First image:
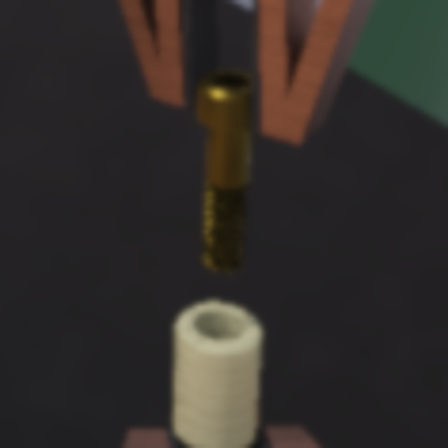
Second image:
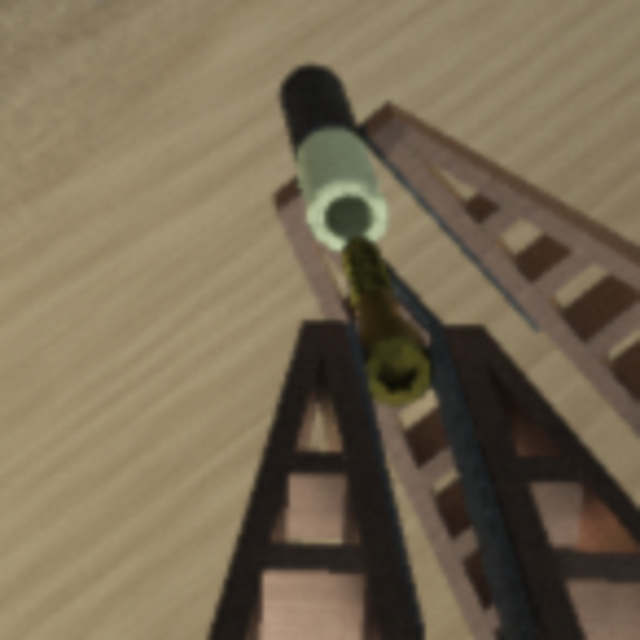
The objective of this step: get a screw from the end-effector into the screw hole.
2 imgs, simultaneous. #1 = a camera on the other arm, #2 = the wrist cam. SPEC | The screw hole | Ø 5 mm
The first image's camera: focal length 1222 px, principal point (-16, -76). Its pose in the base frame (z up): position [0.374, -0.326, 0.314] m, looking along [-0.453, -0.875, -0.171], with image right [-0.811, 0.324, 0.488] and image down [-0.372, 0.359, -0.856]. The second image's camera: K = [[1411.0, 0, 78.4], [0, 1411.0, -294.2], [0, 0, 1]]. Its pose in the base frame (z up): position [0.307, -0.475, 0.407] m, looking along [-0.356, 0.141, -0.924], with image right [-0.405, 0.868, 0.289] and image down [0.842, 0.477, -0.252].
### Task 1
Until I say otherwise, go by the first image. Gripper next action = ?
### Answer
It's lined up and straight, so push it straight in.
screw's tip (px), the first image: (222, 261)
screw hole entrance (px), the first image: (219, 325)
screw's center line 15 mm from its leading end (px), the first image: (230, 117)
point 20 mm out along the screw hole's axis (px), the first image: (229, 137)
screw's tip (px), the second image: (360, 254)
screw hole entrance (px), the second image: (349, 217)
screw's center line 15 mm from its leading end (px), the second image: (389, 349)
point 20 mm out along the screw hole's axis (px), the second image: (385, 335)
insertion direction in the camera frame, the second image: [0.03, -0.15, 0.99]
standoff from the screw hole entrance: 7 mm
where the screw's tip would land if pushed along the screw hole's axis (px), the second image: (349, 217)
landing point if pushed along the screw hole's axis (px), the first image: (219, 325)
